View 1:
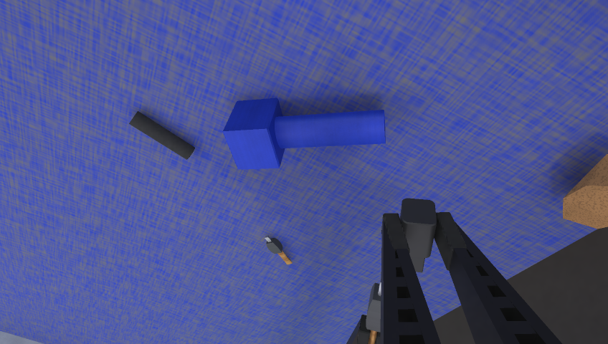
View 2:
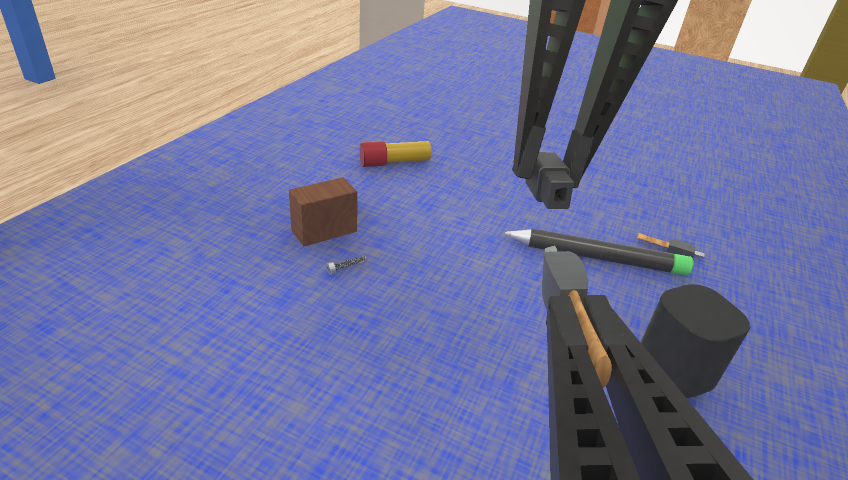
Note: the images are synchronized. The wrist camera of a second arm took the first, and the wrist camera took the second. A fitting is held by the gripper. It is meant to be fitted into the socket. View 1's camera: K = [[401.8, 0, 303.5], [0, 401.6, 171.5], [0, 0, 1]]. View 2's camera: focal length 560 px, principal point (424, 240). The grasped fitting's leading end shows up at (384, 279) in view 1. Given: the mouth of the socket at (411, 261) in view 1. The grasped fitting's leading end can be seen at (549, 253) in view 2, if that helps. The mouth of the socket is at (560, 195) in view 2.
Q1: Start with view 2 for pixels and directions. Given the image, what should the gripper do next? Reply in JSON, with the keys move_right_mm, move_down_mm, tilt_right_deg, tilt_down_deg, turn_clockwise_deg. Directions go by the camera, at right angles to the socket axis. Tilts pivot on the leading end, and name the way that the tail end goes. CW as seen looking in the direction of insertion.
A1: {"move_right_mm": 8.6, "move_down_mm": -8.5, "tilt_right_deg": 4, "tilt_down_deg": 2, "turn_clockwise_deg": 4}
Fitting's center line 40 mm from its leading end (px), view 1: (372, 338)
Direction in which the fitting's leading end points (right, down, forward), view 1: [0.03, -0.83, -0.56]
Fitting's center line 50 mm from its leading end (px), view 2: (597, 360)
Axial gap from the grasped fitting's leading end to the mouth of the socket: 22.0 mm
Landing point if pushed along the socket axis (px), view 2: (531, 220)
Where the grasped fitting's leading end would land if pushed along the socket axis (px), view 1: (388, 241)
